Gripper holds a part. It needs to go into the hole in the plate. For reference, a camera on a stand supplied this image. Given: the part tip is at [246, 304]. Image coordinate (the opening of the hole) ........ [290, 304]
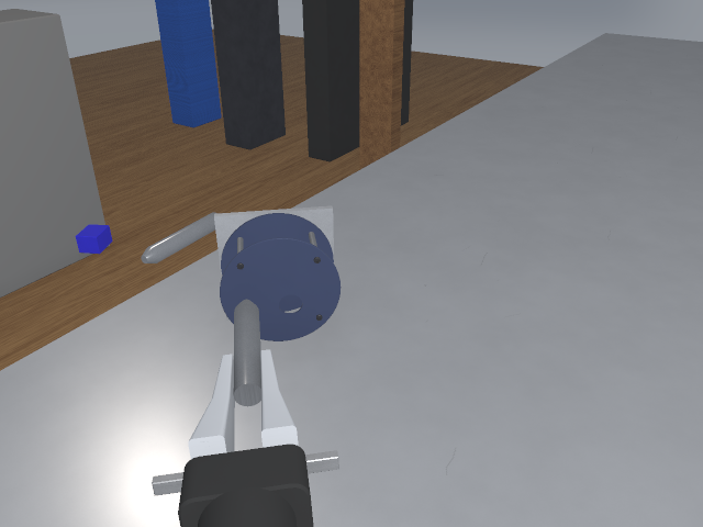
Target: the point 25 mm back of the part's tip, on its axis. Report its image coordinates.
[246, 322]
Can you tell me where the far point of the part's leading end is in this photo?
[246, 309]
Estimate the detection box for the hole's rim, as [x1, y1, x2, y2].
[278, 294, 302, 314]
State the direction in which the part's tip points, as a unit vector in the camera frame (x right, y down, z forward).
[-0.16, -0.49, 0.86]
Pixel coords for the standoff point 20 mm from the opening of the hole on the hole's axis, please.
[292, 318]
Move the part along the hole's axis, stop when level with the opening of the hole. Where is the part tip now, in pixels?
[246, 299]
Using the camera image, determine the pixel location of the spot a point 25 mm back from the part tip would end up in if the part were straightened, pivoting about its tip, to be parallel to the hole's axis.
[246, 322]
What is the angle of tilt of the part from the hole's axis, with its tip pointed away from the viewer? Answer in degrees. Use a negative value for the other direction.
0
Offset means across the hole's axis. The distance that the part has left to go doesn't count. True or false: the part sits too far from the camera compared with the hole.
False
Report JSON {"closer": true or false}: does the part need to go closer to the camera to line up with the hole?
{"closer": false}
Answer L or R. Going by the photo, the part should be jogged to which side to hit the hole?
R
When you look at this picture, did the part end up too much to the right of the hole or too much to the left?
left
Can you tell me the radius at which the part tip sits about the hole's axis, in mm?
35
